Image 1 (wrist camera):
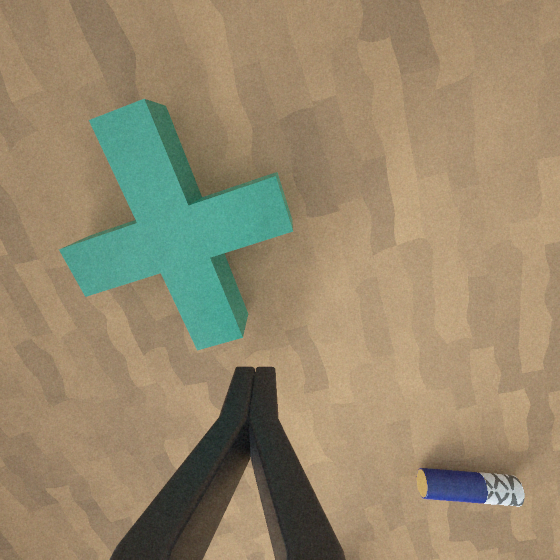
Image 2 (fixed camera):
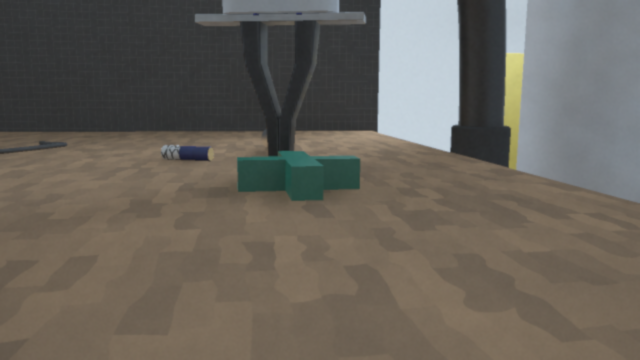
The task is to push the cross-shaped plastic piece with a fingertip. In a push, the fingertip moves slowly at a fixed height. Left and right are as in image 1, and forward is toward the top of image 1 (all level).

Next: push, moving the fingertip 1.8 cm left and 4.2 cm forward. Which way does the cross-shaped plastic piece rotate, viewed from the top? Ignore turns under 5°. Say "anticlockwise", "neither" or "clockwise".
neither

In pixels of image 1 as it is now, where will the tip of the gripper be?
[209, 300]

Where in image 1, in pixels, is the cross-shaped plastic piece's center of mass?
[182, 233]
